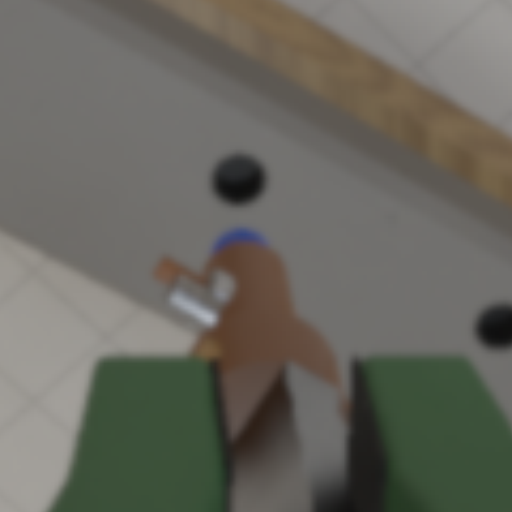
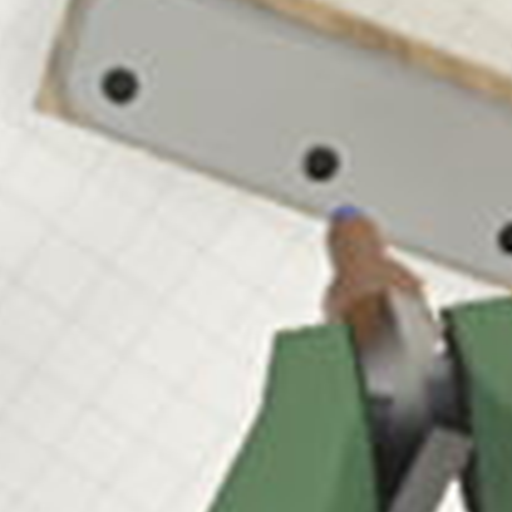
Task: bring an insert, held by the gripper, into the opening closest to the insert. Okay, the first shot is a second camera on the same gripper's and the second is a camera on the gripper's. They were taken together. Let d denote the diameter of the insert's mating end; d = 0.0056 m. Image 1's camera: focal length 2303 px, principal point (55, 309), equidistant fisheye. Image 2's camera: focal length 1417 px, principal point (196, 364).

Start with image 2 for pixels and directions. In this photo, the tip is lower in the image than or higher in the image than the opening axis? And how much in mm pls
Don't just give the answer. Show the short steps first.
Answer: Tip at (346, 223), opening at (320, 163)
Gap along the axis ≈ 24.7 mm
Pushed straight in, it lands at (335, 183)
Its miss has a component of 20.1 px toward the bottom of the picture
Scale that way ≈ 6.17 px/mm
Offset = 20.1 / 6.17 = 3.3 mm
So: lower, 3.3 mm

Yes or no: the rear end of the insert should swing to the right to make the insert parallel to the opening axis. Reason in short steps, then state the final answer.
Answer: Tip at (346, 223)
50 mm back along its center line: (396, 379)
If it were straight, that would be at (378, 338)
The difference has a component of 20.5 px to the right
At about 9.02 px/mm, that's 20.5 / 9.02 = 2.3 mm
Its rear end leans asin(2.3 / 50) = 3° that way, so its tip points to the left
So: no

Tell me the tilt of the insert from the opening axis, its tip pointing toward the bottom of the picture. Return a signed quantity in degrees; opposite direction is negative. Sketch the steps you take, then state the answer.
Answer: Tip at (346, 223)
50 mm back along its center line: (396, 379)
If it were straight, that would be at (378, 338)
The difference has a component of 41.7 px toward the bottom of the picture
At about 8.45 px/mm, that's 41.7 / 8.45 = 4.9 mm
Its rear end leans asin(4.9 / 50) = 6° that way, so its tip points toward the top of the picture
So: -6

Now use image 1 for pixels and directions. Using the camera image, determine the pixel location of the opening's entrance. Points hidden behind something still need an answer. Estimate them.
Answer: (239, 180)

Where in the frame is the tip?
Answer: (240, 256)

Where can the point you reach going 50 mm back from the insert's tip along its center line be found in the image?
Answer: (277, 497)

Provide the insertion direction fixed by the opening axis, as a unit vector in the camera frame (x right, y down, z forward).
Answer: [-0.01, -0.47, 0.88]

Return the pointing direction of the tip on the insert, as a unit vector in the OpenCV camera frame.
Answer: [0.02, -0.37, 0.93]

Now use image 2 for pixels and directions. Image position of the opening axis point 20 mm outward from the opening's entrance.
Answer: (327, 193)

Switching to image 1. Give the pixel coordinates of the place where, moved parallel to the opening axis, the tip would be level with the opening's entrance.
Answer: (221, 147)

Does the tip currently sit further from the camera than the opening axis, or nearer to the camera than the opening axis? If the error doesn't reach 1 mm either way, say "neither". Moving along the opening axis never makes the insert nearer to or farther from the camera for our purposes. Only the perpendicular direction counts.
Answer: nearer

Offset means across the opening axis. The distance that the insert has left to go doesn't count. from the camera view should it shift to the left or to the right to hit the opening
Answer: to the right

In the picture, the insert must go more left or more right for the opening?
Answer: More right
